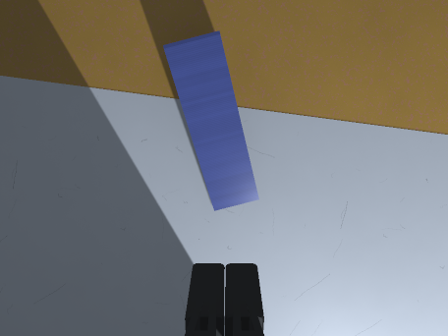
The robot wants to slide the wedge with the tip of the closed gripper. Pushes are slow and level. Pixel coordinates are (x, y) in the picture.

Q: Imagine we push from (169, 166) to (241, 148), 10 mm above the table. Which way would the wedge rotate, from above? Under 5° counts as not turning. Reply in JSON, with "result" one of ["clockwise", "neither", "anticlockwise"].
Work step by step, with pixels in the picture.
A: In the picture, it goes mostly right.
The center of mass is at (210, 107).
The push's line passes below the center of mass.
Pushing right, below the center of mass, turns it counterclockwise.
Answer: {"result": "anticlockwise"}
